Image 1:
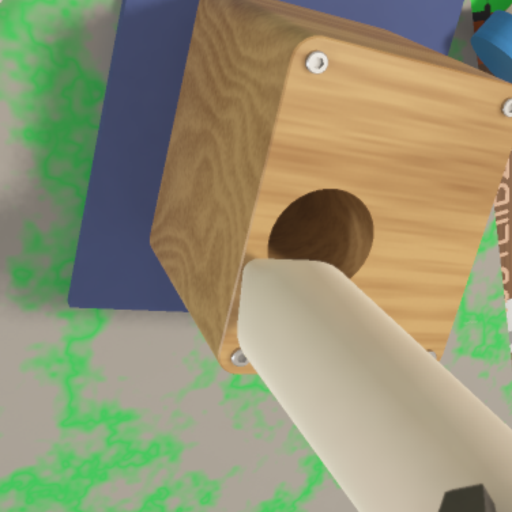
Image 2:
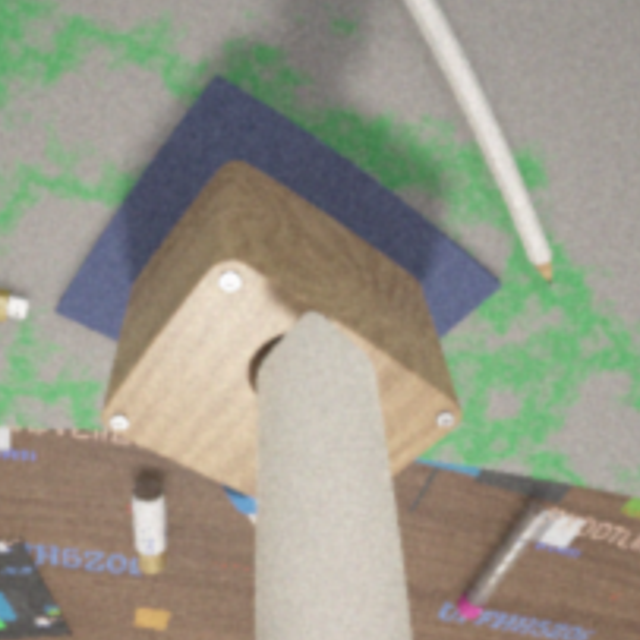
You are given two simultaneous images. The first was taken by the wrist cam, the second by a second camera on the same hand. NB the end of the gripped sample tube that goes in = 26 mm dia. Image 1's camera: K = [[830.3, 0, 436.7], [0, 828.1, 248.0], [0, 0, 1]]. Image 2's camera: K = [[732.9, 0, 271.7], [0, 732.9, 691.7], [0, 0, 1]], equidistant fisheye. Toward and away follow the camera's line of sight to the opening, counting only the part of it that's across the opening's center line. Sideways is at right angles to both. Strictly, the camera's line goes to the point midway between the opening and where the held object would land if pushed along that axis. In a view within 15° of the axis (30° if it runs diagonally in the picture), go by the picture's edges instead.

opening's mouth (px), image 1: (322, 242)
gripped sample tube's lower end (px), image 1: (256, 271)
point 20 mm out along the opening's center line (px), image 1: (358, 278)
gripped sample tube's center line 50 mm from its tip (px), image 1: (357, 384)
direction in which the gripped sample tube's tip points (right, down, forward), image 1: [-0.53, -0.39, 0.75]
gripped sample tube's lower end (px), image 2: (312, 322)
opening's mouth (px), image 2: (299, 373)
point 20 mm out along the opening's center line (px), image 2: (303, 421)
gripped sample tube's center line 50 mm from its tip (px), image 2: (322, 466)
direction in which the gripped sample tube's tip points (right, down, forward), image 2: [-0.01, -0.90, 0.45]
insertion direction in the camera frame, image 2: [-0.02, -0.88, 0.48]
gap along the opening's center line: 1.6 mm
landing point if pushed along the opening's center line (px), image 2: (311, 319)
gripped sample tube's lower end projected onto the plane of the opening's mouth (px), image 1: (254, 268)
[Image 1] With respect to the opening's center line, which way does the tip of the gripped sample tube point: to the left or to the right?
left
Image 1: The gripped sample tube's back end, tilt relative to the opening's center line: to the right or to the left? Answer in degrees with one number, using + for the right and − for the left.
+1.9
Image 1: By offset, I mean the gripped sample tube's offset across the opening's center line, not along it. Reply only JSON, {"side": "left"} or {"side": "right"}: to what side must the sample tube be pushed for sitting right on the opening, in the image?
{"side": "right"}
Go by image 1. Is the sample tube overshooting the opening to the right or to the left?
left
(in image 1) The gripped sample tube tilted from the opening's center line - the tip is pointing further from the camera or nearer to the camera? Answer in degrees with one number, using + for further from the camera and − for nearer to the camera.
-1.3
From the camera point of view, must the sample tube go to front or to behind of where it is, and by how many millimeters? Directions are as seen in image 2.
To behind, 16.5 mm
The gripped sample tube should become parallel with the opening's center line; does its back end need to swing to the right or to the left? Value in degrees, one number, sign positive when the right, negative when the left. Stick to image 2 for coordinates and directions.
+1.0
